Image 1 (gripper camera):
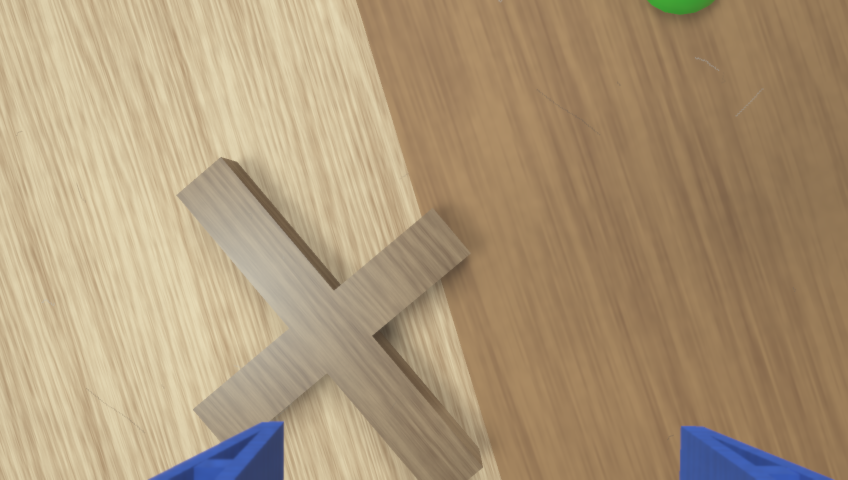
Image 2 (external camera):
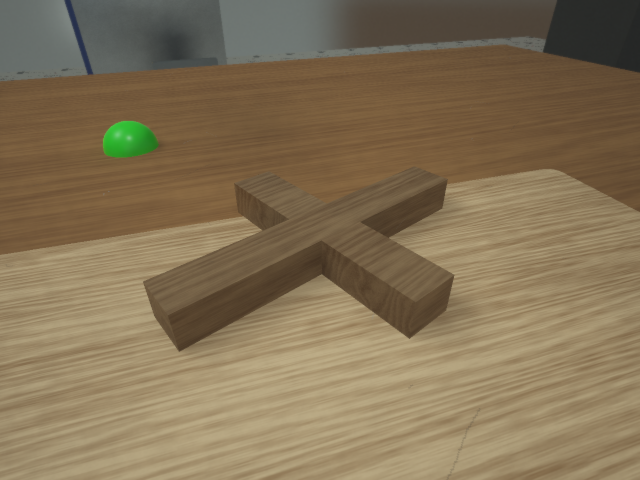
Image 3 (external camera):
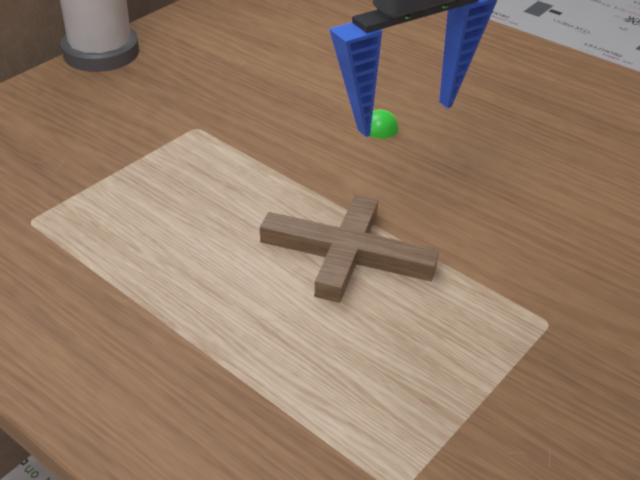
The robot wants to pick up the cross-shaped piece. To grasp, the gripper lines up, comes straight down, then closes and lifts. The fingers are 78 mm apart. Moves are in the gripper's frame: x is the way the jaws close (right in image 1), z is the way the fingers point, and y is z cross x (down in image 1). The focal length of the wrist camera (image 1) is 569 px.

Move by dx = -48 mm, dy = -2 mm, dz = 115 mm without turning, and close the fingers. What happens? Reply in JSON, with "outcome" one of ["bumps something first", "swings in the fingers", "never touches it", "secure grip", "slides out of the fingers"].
{"outcome": "secure grip"}

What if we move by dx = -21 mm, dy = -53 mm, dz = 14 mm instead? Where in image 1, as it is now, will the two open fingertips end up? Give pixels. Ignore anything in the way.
[206, 185] and [561, 187]

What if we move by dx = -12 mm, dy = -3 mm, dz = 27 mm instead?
[265, 392] and [583, 395]

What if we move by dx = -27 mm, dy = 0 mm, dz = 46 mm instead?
[228, 382] and [508, 385]

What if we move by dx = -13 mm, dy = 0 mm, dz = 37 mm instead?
[271, 392] and [568, 395]

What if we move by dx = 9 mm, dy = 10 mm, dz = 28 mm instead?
[349, 444] and [666, 447]
